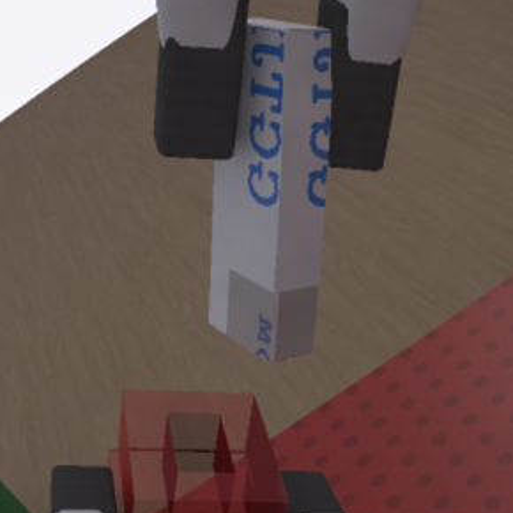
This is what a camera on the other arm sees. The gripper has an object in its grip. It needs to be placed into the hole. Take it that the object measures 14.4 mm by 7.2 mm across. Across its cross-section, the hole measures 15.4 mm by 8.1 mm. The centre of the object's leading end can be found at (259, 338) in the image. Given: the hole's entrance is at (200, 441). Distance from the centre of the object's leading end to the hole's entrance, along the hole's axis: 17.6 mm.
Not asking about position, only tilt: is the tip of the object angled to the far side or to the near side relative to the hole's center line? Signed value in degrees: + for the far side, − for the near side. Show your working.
Tip at (259, 338)
30 mm back along its center line: (270, 117)
If it were straight, that would be at (286, 121)
The difference has a component of 3.1 px to the far side
At about 1.82 px/mm, that's 3.1 / 1.82 = 1.7 mm
Its tail end leans asin(1.7 / 30) = 3° that way, so its tip points to the near side
Answer: -3
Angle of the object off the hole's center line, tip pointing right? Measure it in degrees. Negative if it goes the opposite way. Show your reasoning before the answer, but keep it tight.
Tip at (259, 338)
30 mm back along its center line: (270, 117)
If it were straight, that would be at (286, 121)
The difference has a component of 16.3 px left
At about 8.13 px/mm, that's 16.3 / 8.13 = 2.0 mm
Its tail end leans asin(2.0 / 30) = 4° that way, so its tip points right
Answer: 4
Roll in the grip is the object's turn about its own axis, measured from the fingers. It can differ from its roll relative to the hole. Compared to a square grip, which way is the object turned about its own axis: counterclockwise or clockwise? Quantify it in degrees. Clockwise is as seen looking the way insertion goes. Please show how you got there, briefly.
Across its tip, its midline runs from (237, 343) to (280, 334)
Square in the fingers, that would run from (233, 338) to (284, 338)
So it's rolled about 24° counterclockwise
Answer: Counterclockwise, 24°
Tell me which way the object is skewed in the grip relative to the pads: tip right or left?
Right
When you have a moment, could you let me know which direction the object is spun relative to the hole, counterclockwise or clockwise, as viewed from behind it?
Counterclockwise
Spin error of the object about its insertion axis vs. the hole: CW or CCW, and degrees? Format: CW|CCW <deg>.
CCW 24
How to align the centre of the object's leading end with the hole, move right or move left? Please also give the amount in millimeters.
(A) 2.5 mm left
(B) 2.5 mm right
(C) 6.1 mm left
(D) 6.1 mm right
C
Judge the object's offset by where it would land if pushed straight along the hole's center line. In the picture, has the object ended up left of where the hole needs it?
No
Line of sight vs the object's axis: 67°
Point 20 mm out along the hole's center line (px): (216, 316)
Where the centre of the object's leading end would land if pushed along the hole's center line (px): (242, 446)
